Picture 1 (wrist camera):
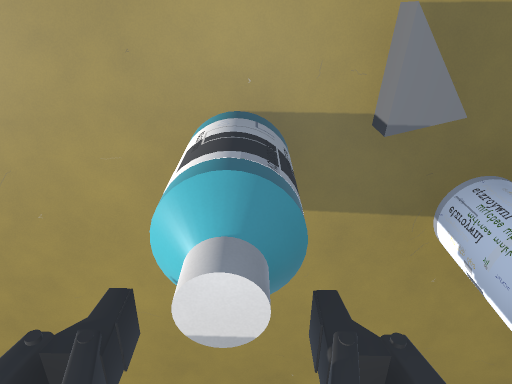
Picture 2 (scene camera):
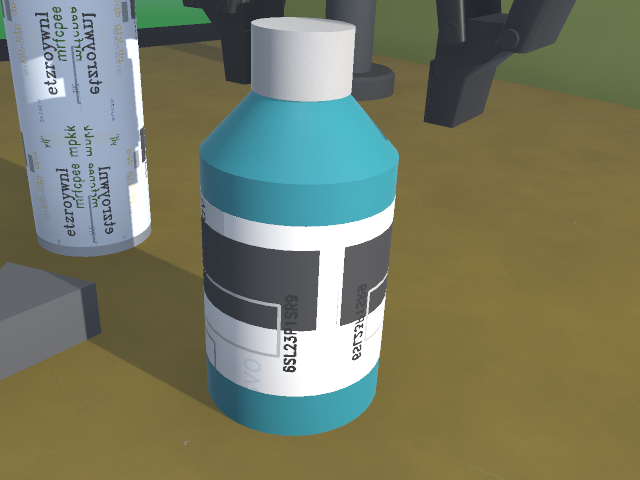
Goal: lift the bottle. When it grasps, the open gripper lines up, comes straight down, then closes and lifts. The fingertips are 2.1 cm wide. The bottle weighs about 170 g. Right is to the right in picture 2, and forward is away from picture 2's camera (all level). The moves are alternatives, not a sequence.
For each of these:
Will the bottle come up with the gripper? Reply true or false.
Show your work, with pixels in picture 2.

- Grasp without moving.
Open fingertips: [266, 79] and [440, 114]
Their height above the table: 9.4 cm
Way in: clear.
The fingers overlap it by 2.3 cm from their tips.
They meet a corner or a slope.
That's too steep for friction to hold.
Answer: false

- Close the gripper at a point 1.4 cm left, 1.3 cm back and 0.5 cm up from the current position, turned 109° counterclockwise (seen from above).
Open fingertips: [263, 111] and [329, 66]
Their height above the table: 9.9 cm
Way in: clear.
The fingers overlap it by 1.7 cm from their tips.
Width at the pads: 2.8 cm
Once gripped, the pads press on it head-on.
Weight: about 170 g
Center of mass: [296, 251], 0.1 cm horizontally from the middle of where it's gripped
The pads can hold that.
Answer: true
